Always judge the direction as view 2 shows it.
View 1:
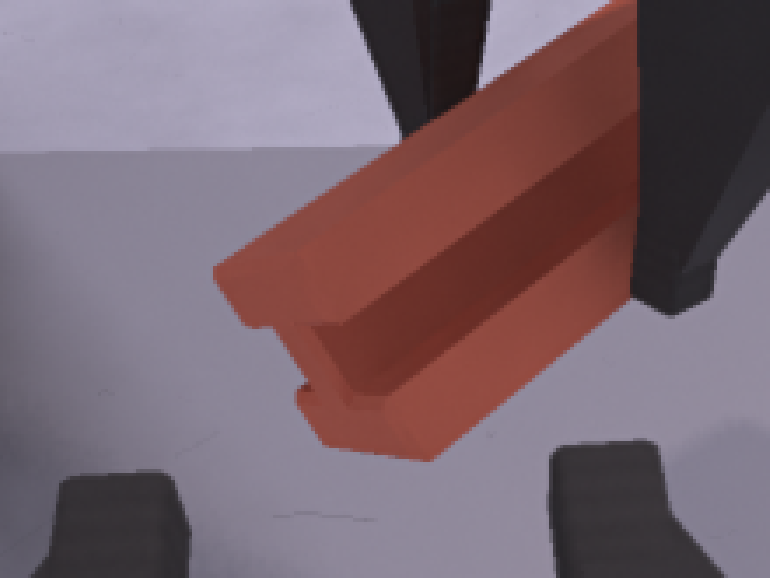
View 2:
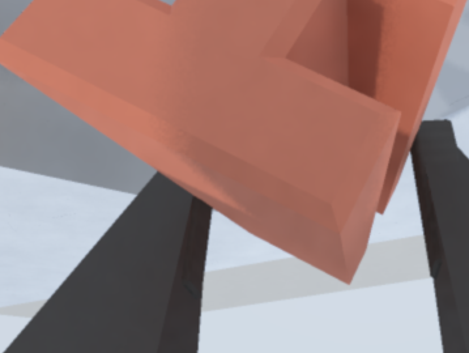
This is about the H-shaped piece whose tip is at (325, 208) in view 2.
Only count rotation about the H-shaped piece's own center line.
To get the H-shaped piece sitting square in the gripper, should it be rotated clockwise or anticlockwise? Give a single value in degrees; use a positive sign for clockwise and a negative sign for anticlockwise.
-31
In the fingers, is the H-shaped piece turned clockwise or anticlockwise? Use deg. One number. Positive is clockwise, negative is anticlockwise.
+31
